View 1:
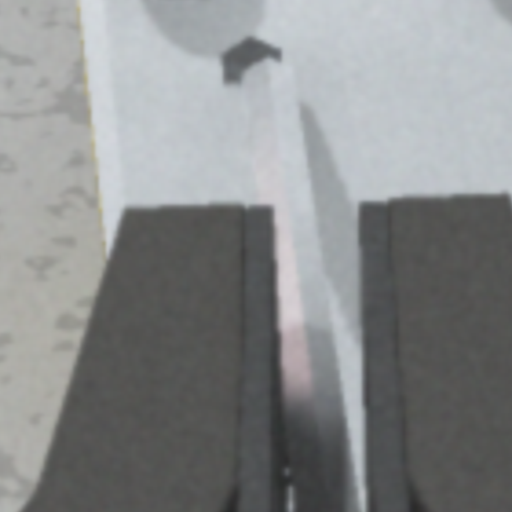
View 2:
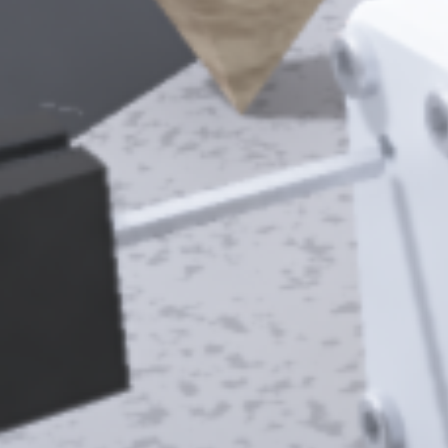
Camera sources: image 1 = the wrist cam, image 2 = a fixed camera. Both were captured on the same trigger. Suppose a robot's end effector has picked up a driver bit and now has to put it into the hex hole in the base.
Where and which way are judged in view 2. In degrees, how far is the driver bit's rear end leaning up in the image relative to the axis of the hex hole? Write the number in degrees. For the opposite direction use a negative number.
0

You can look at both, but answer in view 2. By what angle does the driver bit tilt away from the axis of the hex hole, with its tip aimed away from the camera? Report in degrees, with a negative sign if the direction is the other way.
0

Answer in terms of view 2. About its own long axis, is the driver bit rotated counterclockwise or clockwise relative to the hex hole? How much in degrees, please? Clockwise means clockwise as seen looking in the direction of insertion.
0 deg

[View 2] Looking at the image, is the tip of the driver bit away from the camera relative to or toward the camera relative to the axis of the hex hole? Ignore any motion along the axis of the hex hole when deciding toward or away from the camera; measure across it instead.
toward
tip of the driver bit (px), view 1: (268, 81)
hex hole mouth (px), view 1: (252, 67)
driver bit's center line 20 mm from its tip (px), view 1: (295, 285)
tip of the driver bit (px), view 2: (378, 160)
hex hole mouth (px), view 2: (386, 152)
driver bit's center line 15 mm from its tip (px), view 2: (230, 201)
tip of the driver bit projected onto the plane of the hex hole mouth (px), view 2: (390, 157)
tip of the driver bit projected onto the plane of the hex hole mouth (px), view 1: (267, 70)
